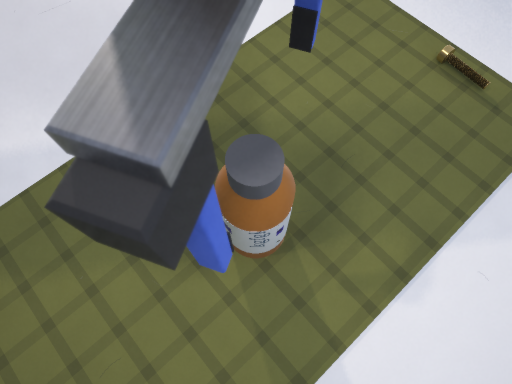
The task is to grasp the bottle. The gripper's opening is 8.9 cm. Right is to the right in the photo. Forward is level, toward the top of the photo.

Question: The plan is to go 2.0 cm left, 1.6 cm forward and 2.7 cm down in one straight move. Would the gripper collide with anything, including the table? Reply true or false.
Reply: false
